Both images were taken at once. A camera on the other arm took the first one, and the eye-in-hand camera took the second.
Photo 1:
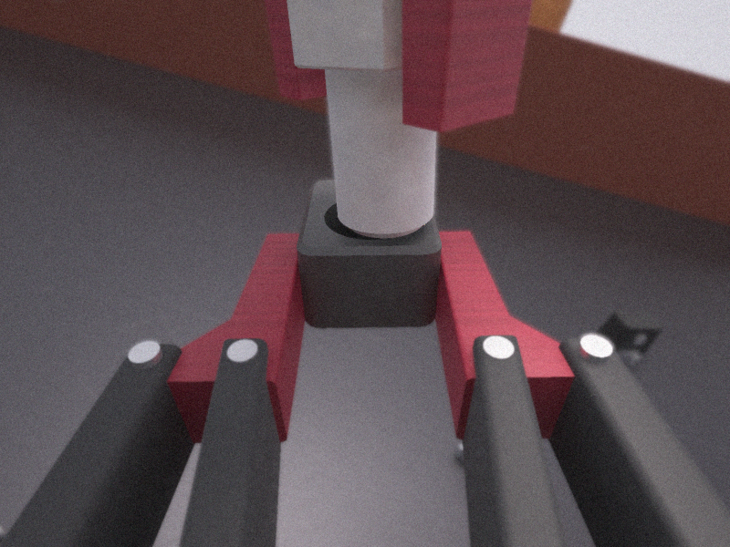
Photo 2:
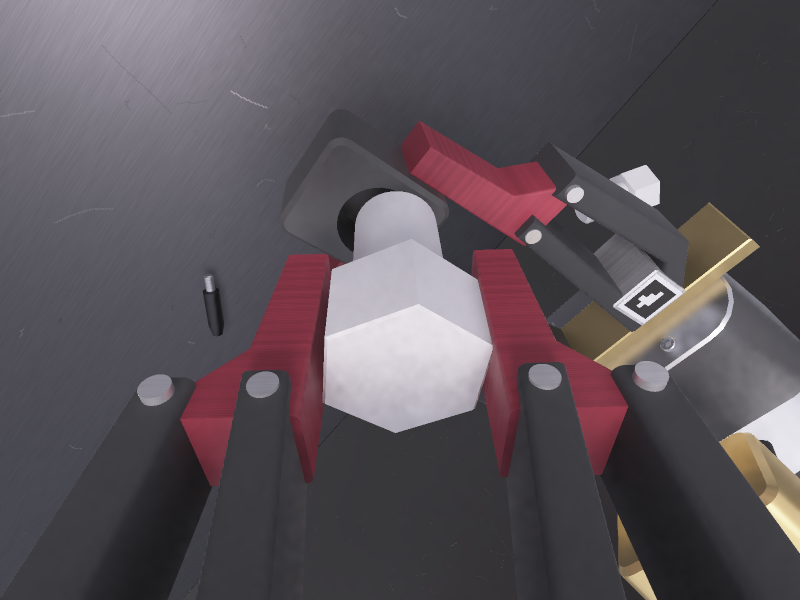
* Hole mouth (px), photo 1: [371, 215]
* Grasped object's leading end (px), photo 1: [385, 220]
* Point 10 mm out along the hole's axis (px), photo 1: [371, 172]
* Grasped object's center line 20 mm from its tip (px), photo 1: [382, 123]
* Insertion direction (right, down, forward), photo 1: [0.01, 0.82, 0.57]
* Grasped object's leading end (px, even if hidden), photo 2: [395, 223]
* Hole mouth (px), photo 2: [378, 225]
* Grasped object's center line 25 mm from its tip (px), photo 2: [399, 285]
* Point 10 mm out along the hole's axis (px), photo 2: [380, 247]
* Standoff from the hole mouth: 1 mm
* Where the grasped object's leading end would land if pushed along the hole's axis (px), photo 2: [395, 222]
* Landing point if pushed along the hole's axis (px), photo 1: [385, 222]
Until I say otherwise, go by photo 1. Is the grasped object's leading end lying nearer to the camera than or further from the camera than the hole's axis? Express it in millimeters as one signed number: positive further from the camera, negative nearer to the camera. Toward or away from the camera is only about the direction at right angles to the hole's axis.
-3
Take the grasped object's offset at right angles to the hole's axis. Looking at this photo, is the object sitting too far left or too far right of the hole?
It's sitting too far right.
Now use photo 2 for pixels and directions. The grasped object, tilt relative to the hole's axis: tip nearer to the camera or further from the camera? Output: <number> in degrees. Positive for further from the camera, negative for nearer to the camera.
0
